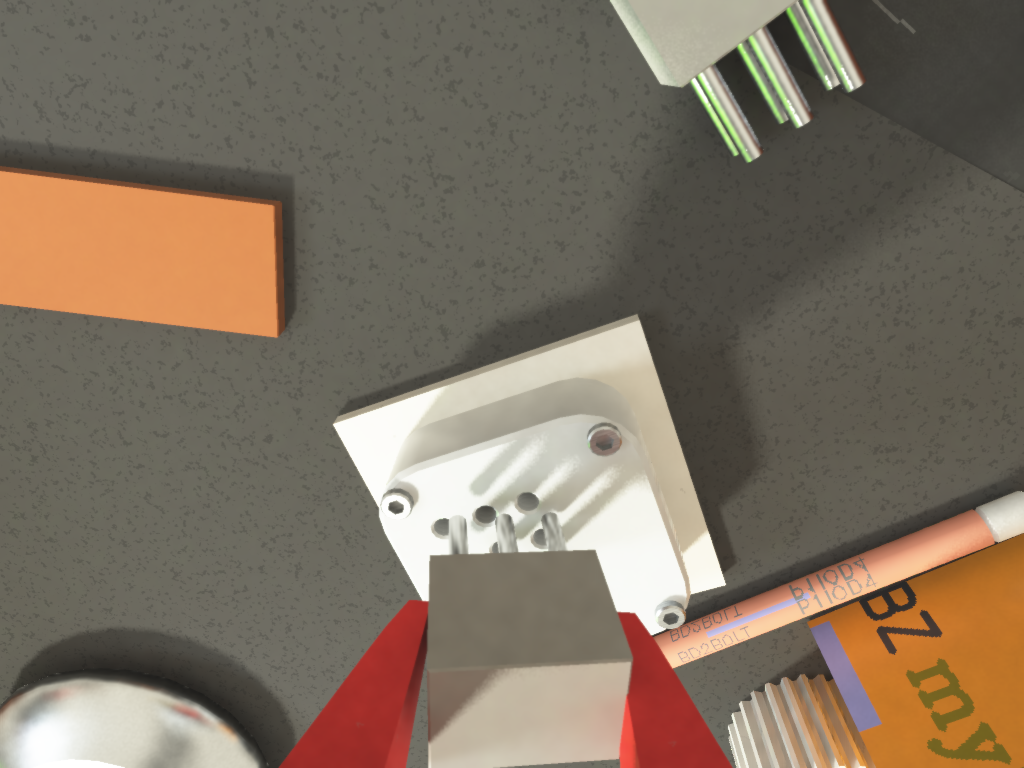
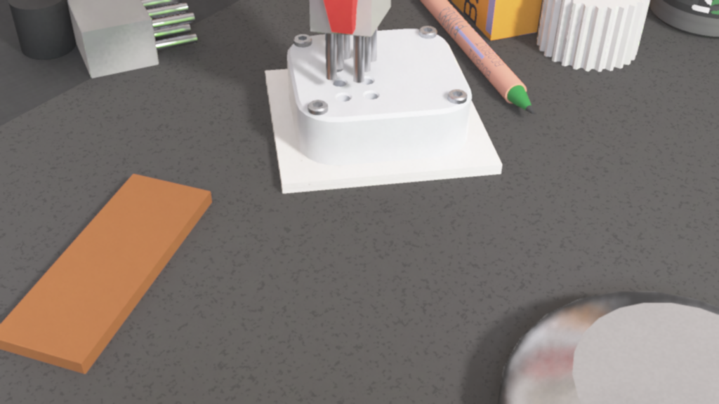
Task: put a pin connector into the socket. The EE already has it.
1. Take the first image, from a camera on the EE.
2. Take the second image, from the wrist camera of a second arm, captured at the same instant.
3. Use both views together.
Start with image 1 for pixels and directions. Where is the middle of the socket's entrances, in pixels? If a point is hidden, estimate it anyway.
[494, 533]
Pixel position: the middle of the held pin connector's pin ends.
[503, 540]
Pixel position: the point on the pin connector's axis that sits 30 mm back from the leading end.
[522, 671]
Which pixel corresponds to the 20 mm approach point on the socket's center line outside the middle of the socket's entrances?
[485, 613]
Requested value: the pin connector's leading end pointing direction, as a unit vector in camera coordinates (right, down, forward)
[-0.11, -0.38, 0.92]
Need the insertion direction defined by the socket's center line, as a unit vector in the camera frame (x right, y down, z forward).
[0.03, -0.42, 0.91]
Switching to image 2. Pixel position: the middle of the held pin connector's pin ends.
[351, 68]
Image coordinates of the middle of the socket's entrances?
[353, 81]
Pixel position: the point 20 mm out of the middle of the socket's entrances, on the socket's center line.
[353, 19]
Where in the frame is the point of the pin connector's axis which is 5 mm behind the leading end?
[351, 52]
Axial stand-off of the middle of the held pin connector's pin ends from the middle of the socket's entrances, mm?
3.0 mm
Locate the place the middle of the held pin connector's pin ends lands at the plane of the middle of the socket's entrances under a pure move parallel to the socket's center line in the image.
[351, 77]
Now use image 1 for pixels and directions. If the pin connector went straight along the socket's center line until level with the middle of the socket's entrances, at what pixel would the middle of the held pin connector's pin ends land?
[504, 530]
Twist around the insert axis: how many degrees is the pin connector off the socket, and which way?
23°, clockwise
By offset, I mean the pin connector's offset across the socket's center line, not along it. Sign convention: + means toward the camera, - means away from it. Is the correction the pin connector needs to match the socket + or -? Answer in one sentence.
The correction is -.
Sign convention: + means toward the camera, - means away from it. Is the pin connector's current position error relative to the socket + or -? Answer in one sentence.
The error is +.
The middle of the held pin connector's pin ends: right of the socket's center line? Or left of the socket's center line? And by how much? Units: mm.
Right, 1.8 mm
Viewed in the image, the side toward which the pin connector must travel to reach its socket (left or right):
Left
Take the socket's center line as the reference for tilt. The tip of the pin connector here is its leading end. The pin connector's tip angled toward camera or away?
away
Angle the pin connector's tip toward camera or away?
toward
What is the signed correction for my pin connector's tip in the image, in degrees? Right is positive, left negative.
8°
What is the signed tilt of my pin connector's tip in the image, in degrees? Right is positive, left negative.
-8°
